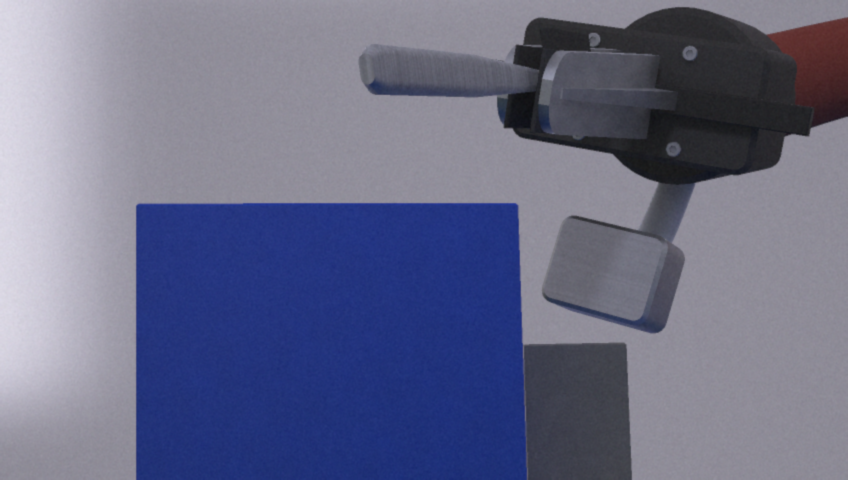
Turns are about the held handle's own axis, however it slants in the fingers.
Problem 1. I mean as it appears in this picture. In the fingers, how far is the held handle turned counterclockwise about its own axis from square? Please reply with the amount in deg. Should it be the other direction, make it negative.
18
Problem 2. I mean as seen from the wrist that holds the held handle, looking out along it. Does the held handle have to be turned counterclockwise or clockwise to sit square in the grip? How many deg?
18° counterclockwise
